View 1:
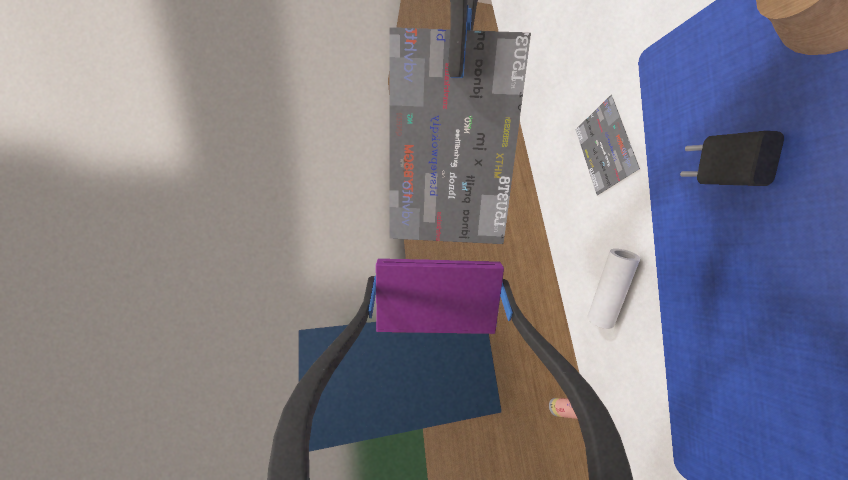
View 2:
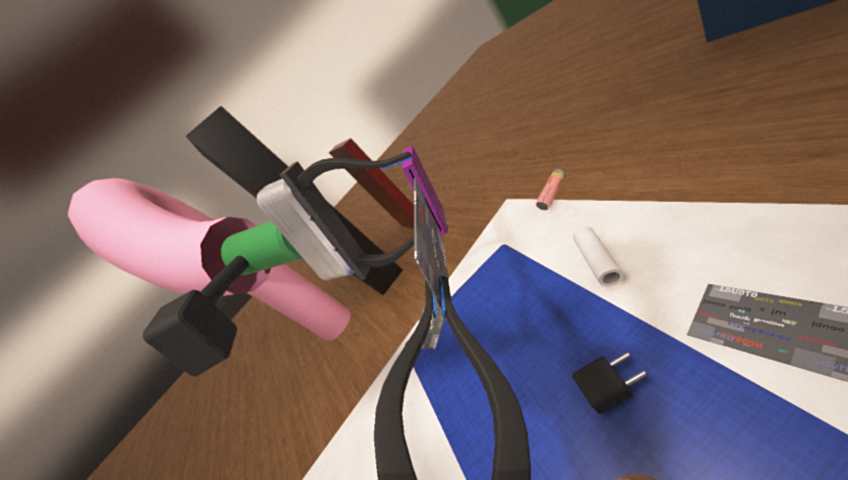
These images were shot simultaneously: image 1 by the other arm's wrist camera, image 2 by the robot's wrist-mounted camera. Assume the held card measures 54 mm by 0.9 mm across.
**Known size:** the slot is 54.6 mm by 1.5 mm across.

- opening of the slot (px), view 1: (440, 262)
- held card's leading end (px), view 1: (446, 241)
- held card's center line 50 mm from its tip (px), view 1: (453, 129)
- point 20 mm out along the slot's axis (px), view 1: (442, 223)
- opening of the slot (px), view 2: (426, 202)
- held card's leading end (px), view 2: (429, 211)
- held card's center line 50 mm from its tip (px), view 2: (433, 255)
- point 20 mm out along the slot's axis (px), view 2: (427, 216)
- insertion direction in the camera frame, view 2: [-0.04, -0.55, 0.83]
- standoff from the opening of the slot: 10.9 mm
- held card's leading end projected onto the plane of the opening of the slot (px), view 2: (429, 204)
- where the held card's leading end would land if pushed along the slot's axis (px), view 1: (444, 262)
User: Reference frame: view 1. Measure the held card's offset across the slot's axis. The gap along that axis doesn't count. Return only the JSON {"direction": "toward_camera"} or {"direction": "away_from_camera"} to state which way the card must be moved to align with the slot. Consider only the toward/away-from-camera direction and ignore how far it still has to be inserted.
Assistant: {"direction": "toward_camera"}
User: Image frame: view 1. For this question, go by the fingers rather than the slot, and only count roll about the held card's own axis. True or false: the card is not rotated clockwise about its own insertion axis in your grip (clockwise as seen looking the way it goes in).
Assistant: True
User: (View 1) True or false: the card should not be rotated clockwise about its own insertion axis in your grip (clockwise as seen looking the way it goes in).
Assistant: False
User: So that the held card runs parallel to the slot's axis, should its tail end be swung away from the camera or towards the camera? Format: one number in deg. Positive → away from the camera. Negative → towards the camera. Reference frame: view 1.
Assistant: 0
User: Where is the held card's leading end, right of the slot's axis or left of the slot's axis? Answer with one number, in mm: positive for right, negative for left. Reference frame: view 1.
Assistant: 2.3
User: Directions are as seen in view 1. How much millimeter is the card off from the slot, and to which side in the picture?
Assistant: 2.3 mm to the right
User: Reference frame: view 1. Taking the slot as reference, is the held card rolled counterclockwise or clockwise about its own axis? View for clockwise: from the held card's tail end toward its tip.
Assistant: clockwise
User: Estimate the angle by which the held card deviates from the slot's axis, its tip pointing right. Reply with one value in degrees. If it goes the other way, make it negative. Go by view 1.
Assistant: 0
